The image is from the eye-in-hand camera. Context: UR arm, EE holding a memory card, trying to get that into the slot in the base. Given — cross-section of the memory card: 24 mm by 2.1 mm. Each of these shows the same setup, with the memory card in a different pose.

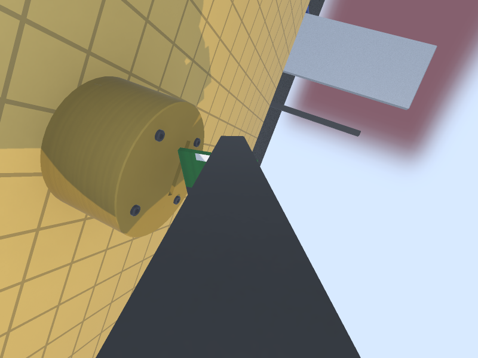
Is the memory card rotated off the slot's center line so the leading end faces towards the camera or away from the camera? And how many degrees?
away, 3 degrees
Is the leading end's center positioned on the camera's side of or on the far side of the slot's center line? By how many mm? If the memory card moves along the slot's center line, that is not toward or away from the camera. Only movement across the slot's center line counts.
camera's side, 2.9 mm
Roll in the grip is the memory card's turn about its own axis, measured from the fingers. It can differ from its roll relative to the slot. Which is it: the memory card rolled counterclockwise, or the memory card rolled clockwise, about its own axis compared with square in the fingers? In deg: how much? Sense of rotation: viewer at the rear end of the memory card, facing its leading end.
counterclockwise, 13 degrees
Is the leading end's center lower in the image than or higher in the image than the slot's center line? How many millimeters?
lower, 0.7 mm
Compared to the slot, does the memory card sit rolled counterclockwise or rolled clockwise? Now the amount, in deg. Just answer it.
counterclockwise, 37 degrees

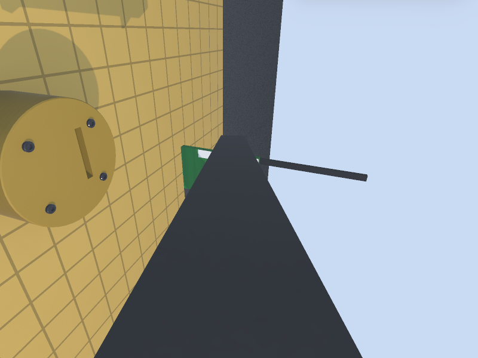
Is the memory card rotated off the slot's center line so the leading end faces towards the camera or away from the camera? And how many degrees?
0 degrees
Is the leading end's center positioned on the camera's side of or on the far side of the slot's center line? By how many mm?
0.0 mm
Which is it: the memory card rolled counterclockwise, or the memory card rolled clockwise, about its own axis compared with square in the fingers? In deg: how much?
0 degrees
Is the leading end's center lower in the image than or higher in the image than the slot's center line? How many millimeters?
0.0 mm
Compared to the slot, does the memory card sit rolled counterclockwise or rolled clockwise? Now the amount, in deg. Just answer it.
0 degrees

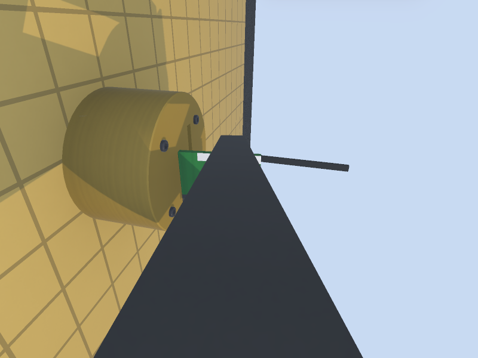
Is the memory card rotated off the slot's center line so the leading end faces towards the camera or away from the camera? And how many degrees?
towards, 6 degrees
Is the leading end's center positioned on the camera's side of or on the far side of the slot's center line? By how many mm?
camera's side, 10.9 mm
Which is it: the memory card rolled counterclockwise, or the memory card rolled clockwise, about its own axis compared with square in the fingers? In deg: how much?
0 degrees
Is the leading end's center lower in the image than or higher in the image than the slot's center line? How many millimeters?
lower, 11.4 mm
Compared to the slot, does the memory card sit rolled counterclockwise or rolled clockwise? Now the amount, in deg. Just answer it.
clockwise, 1 degree

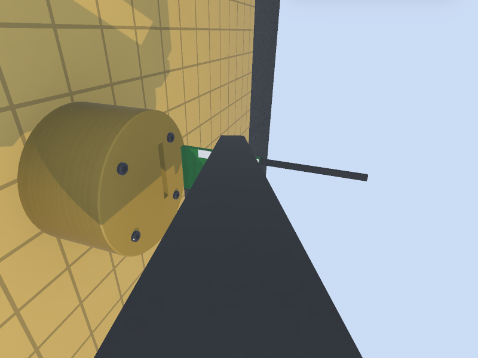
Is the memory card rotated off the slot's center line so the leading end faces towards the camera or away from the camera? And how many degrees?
away, 1 degree
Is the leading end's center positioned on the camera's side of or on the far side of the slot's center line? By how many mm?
far side, 2.0 mm
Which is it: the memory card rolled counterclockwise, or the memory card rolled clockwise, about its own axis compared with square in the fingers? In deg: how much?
0 degrees
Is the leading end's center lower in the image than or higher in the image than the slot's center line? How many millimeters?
higher, 1.2 mm
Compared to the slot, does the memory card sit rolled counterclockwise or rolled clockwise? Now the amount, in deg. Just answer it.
0 degrees

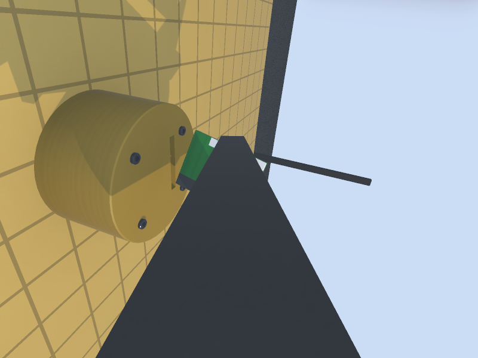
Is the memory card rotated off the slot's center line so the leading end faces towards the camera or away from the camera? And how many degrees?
towards, 2 degrees
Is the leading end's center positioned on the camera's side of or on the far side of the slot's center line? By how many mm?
camera's side, 3.2 mm
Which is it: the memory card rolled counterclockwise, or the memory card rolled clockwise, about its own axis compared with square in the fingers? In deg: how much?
clockwise, 21 degrees
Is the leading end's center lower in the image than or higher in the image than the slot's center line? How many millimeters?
higher, 4.1 mm
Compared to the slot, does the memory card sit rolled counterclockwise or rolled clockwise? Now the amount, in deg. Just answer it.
clockwise, 21 degrees

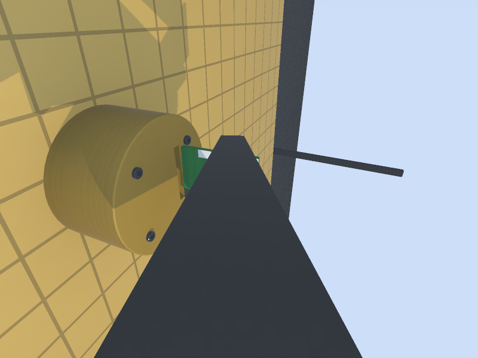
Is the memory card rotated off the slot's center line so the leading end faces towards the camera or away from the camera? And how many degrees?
towards, 4 degrees
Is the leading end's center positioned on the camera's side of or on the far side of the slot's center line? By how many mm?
camera's side, 1.8 mm
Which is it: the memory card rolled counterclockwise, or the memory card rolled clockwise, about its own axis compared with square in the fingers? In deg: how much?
0 degrees
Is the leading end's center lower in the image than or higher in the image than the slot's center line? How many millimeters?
higher, 0.9 mm
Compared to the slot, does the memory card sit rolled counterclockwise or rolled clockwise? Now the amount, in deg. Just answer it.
clockwise, 2 degrees

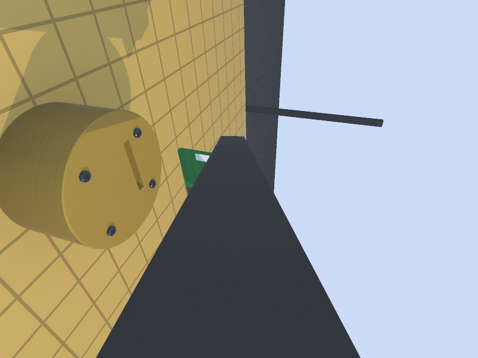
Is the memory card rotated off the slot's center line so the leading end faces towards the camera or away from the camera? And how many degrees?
0 degrees
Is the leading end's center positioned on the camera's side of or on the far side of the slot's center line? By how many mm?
far side, 1.5 mm
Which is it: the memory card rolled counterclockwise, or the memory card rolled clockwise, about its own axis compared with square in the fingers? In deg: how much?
counterclockwise, 13 degrees
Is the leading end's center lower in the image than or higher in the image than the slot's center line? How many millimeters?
higher, 1.4 mm
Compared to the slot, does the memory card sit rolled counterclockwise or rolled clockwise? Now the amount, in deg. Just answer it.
counterclockwise, 2 degrees

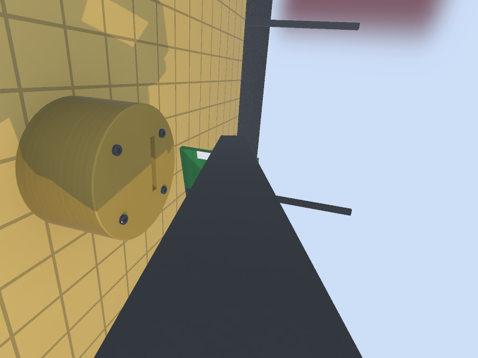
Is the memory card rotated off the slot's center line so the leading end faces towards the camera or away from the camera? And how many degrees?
away, 2 degrees
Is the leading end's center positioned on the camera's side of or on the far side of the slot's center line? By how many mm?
camera's side, 4.8 mm
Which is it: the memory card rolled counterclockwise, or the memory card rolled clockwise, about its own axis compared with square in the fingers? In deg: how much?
counterclockwise, 5 degrees
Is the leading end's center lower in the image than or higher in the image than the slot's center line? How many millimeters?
lower, 1.4 mm
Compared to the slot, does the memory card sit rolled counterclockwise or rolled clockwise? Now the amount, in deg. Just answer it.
counterclockwise, 13 degrees
